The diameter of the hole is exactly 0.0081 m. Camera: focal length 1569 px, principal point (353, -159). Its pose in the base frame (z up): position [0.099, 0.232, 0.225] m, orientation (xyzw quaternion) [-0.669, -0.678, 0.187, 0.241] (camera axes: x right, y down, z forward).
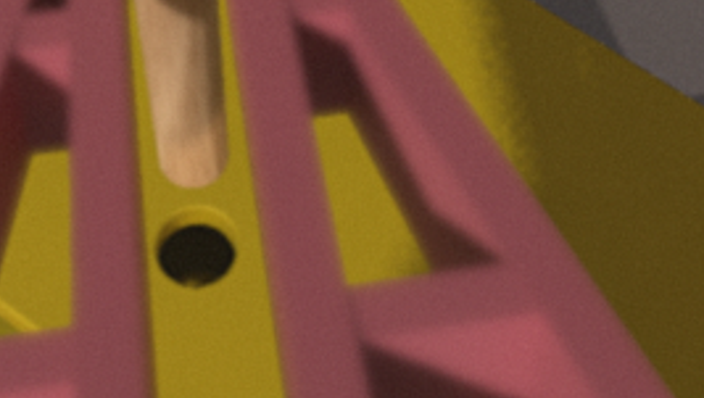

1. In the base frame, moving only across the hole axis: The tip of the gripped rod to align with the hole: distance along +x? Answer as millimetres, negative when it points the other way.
3.8
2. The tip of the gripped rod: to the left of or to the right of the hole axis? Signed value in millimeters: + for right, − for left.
-0.2
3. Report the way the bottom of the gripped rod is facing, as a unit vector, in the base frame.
[0.01, 0.04, -1.00]
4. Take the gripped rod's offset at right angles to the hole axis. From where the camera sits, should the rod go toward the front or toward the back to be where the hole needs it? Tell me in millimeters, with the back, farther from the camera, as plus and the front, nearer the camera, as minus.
-3.8 mm
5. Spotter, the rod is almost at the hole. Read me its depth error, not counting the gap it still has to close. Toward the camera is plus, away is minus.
-3.8 mm
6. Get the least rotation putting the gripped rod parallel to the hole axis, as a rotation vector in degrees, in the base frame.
[-2, 1, 0]
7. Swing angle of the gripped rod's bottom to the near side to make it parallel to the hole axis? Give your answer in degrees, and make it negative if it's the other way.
-1
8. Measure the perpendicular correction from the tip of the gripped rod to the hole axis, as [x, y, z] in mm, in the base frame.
[3.8, 0.4, 0.0]
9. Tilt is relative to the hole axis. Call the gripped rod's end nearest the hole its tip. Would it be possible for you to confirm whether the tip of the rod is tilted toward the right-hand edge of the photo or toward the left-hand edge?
It is tilted toward the right-hand edge.
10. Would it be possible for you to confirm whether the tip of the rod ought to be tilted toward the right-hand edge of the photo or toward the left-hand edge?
It ought to be tilted toward the left-hand edge.
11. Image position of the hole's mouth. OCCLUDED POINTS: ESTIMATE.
(196, 245)
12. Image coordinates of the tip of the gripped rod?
(194, 155)
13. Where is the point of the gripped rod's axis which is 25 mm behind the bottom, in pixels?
(179, 24)
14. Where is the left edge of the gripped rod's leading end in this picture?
(159, 157)
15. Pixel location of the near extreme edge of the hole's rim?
(197, 285)
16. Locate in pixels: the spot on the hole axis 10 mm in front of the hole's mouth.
(196, 207)
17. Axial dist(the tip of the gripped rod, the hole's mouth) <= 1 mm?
no
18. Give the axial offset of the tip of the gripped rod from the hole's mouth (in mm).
13.4 mm
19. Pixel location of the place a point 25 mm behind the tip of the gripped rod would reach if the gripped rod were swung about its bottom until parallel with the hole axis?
(192, 28)
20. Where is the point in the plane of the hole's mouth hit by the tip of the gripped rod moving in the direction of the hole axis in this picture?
(194, 209)
